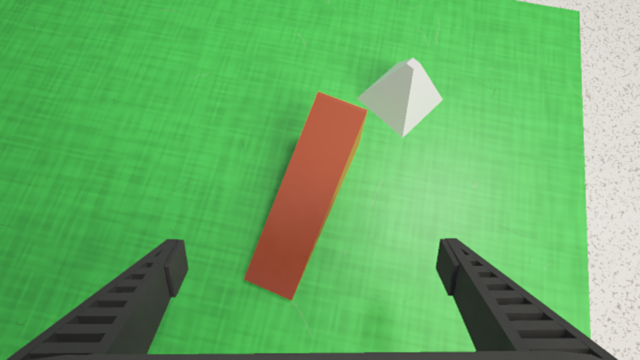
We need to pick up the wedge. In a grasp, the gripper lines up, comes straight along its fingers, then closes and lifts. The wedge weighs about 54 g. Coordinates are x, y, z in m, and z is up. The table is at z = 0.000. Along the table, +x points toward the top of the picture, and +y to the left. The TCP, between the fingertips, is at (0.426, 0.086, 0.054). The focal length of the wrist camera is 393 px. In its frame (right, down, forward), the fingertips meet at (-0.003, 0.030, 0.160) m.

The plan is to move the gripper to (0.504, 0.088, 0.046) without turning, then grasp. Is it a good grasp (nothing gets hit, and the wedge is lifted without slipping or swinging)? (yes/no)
no

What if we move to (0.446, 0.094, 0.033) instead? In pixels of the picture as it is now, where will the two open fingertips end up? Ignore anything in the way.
(186, 220) and (401, 219)

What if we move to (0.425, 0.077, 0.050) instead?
(210, 259) and (454, 258)

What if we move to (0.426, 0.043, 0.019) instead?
(295, 266) and (501, 265)
